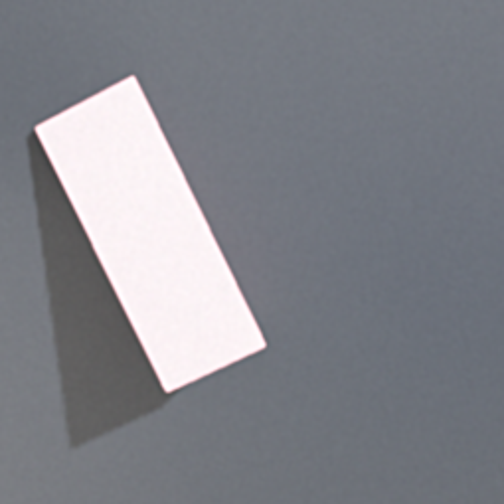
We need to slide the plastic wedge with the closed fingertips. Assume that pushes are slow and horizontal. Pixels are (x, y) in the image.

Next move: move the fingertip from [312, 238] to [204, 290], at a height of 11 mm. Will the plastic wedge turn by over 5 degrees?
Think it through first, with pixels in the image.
In the image, it goes mostly left.
The center of mass is at [165, 265].
The push's line passes below the center of mass.
Pushing left, below the center of mass, turns it clockwise.
Answer: Yes
